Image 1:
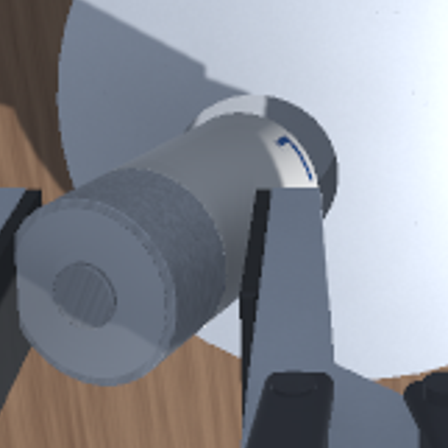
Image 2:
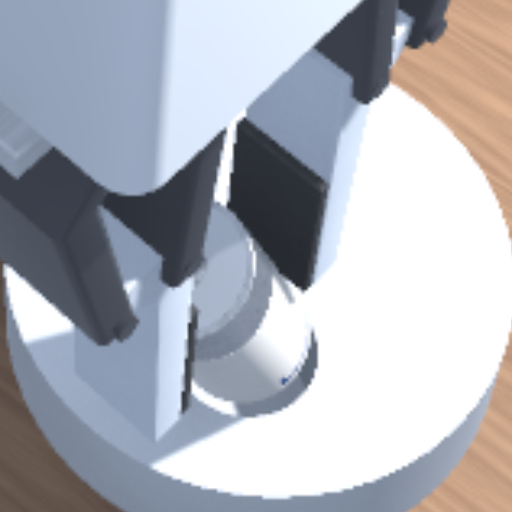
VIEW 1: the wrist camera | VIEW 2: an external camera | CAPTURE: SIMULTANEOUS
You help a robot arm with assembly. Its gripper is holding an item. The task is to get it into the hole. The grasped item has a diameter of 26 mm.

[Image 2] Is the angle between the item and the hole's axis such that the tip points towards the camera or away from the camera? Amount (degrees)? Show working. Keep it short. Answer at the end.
Tip at [242, 334]
30 mm back along its center line: [207, 294]
If it were straight, that would be at [253, 256]
The difference has a component of 40.3 px towards the camera
At about 4.92 px/mm, that's 40.3 / 4.92 = 8.2 mm
Its rear end leans asin(8.2 / 30) = 16° that way, so its tip points away from the camera
=> Away, 16°
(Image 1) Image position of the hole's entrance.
[255, 174]
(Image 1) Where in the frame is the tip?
[247, 188]
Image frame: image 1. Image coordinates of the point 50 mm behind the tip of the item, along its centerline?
[87, 294]
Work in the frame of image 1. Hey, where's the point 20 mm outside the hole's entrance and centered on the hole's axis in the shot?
[248, 217]
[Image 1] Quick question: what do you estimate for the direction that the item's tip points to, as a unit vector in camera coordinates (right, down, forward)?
[0.36, -0.22, 0.91]
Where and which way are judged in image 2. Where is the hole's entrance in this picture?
[244, 348]
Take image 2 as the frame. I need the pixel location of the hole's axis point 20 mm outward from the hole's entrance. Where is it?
[250, 297]
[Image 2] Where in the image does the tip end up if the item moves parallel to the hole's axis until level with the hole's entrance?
[240, 351]
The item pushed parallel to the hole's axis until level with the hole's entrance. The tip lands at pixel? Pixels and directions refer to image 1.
[249, 174]
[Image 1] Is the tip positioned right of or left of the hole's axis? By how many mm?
Left, 1.0 mm
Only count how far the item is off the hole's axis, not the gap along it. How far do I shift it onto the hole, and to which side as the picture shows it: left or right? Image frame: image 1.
1.0 mm to the right
